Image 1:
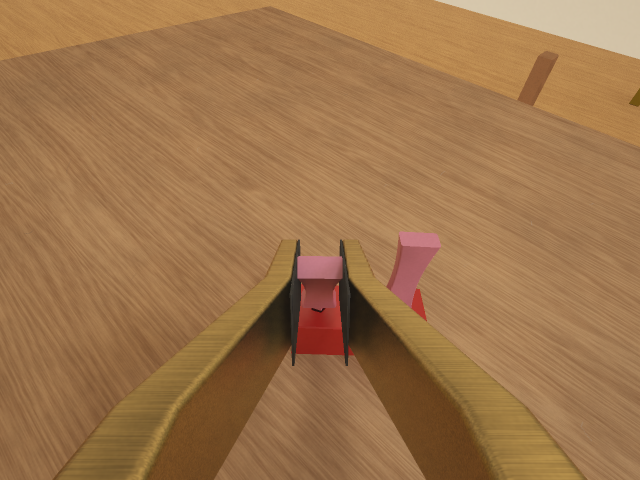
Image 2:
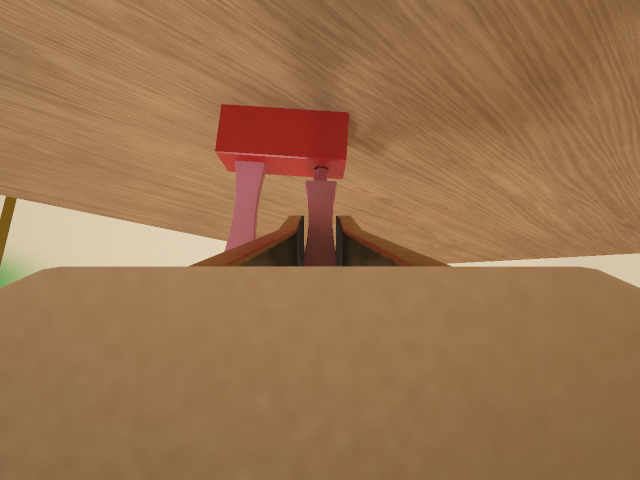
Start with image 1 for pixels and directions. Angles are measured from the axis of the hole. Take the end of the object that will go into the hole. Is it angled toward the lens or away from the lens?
Away from the lens
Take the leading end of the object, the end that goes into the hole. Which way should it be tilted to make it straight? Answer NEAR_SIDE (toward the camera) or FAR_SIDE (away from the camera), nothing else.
NEAR_SIDE
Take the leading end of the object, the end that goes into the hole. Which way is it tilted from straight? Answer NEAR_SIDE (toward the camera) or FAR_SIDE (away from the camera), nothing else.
FAR_SIDE
